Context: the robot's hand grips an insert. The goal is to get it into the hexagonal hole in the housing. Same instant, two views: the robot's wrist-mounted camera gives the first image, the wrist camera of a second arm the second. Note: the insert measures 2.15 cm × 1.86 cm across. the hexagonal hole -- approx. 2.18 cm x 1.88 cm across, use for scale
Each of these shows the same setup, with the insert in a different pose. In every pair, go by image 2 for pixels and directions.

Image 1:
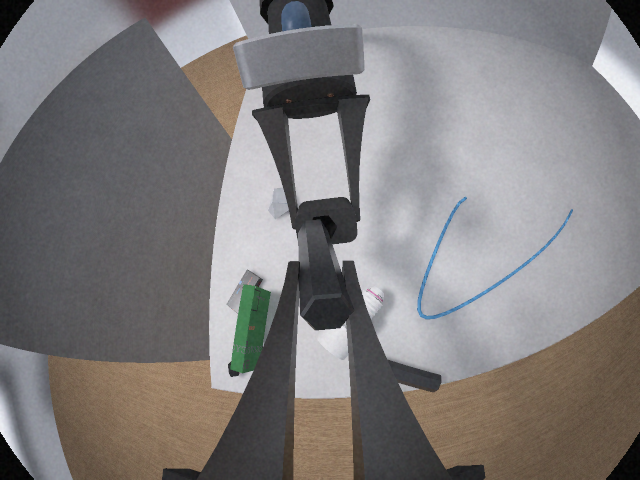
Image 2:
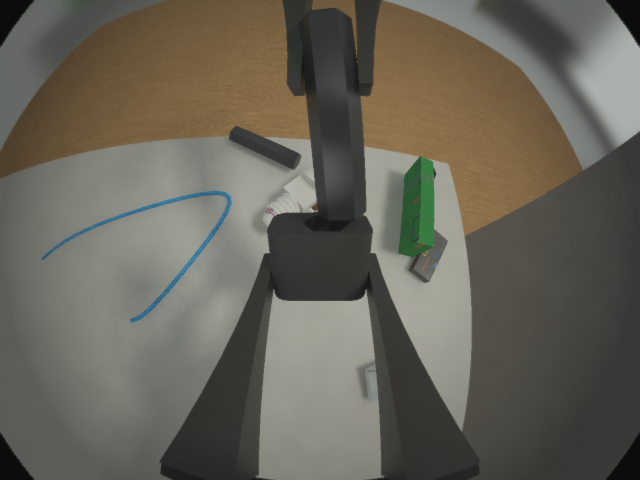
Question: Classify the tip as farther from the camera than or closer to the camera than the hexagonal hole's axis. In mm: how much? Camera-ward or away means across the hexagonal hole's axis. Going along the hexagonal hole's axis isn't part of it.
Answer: 0.8 mm farther

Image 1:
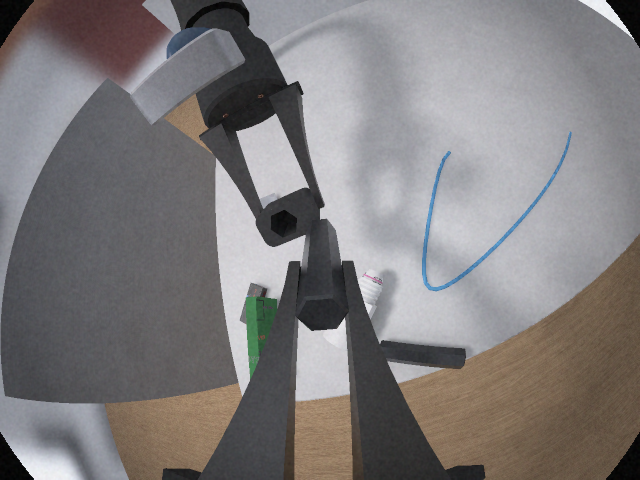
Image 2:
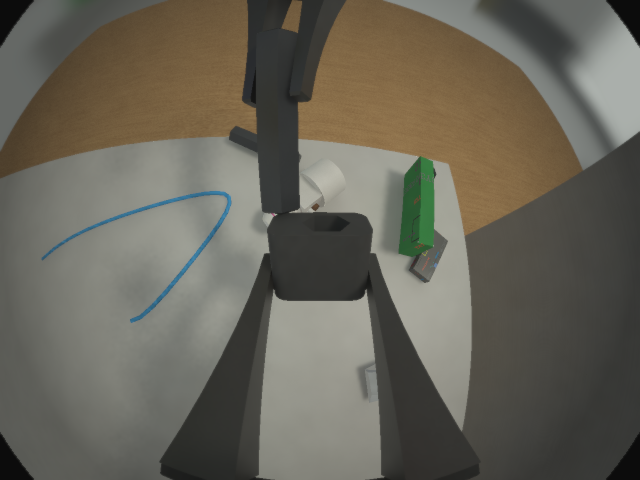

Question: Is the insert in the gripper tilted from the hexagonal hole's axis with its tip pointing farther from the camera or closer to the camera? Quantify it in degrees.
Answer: 0.2° closer

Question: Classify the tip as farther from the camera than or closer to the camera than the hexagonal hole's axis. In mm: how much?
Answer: 17.0 mm farther

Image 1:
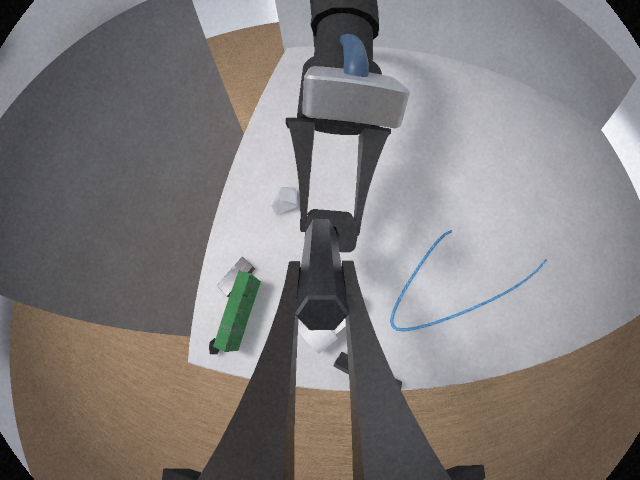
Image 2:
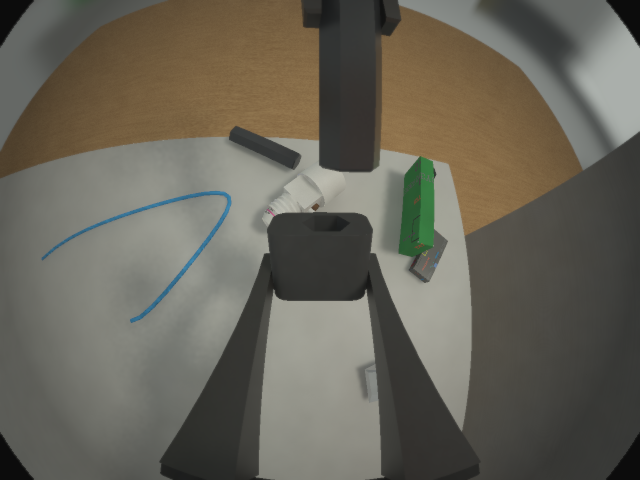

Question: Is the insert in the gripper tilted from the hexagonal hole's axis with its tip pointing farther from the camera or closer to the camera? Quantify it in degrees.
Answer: 0.0°

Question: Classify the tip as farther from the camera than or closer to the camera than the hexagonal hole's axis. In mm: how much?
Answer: 14.7 mm closer

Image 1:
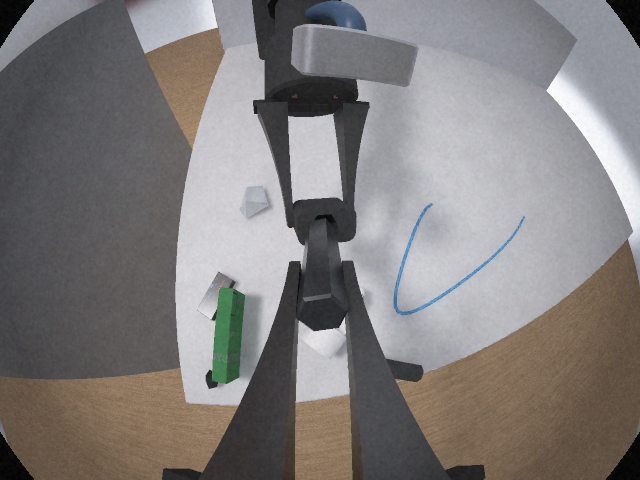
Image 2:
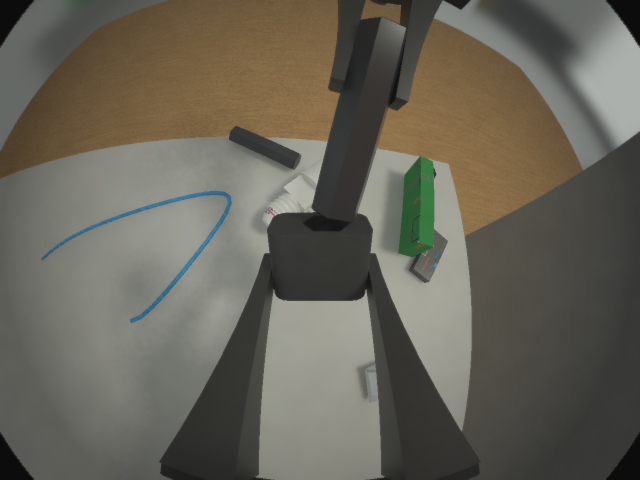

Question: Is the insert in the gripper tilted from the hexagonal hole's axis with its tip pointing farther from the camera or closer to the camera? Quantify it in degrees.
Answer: 0.8° closer

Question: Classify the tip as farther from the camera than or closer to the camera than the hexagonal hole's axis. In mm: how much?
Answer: 1.6 mm farther

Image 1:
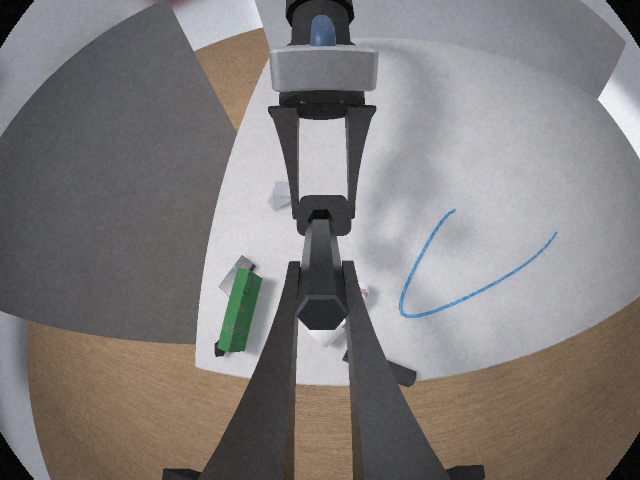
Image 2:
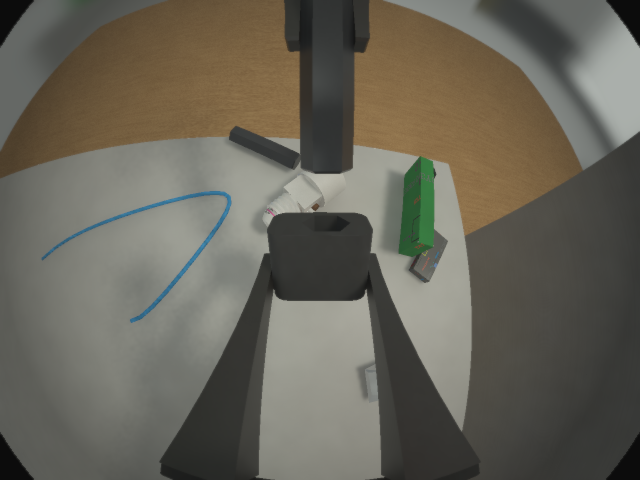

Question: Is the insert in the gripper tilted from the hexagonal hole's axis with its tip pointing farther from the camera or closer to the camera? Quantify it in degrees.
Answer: 0.0°

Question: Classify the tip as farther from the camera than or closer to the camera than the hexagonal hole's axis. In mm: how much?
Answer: 0.0 mm
